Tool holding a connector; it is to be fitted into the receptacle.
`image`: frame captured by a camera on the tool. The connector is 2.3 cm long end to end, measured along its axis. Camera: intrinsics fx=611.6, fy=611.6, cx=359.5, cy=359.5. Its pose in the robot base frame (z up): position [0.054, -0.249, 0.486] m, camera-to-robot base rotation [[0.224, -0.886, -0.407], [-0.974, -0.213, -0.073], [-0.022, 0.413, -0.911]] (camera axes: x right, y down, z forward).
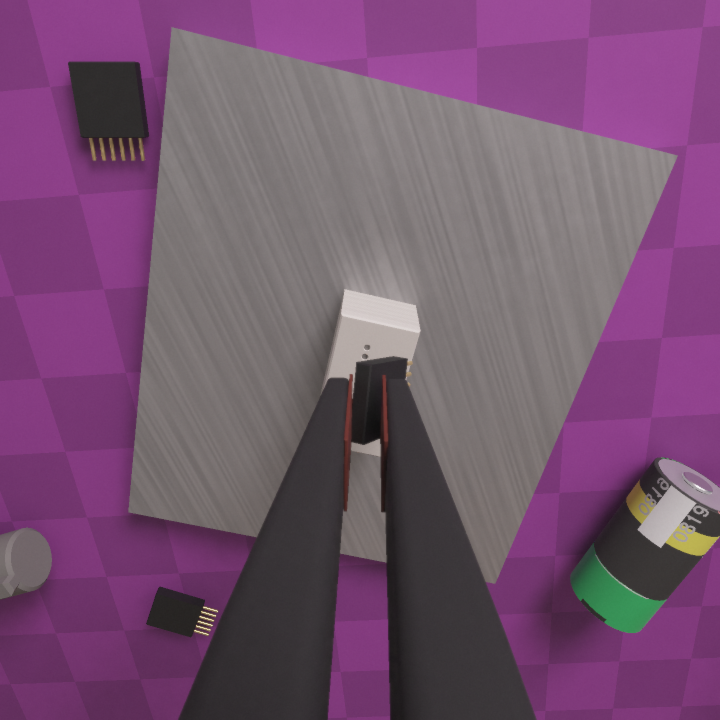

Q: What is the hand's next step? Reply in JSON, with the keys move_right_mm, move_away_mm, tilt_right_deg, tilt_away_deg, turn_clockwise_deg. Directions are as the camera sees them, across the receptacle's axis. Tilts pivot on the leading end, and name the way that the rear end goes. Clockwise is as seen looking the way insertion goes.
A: {"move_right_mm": -11.0, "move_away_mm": 0.7, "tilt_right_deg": 27, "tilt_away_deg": 20, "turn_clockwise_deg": 12}
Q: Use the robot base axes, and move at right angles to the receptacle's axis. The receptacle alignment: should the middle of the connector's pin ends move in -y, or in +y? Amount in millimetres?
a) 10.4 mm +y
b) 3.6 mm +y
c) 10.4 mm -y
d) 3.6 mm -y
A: a
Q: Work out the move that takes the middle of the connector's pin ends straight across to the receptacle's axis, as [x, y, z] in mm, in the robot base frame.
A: [-3.6, 10.4, 0.0]
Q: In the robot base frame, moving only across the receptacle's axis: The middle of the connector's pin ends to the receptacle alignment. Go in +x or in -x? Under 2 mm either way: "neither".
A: -x
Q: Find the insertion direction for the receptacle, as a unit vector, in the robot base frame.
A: [0.00, 0.00, -1.00]
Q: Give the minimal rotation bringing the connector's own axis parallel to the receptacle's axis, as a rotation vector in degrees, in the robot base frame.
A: [32, -11, 0]
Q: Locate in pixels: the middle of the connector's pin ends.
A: (407, 390)
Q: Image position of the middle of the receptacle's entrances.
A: (361, 370)
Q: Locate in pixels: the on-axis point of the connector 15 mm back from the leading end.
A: (377, 398)
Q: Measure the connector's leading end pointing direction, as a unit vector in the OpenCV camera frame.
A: [0.49, -0.07, 0.87]
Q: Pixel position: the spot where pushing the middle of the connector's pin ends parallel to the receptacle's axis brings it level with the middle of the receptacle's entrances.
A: (405, 366)
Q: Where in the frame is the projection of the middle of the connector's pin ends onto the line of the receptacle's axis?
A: (360, 394)
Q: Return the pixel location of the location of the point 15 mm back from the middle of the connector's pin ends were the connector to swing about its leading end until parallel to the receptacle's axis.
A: (411, 423)
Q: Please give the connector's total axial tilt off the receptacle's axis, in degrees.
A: 33.4
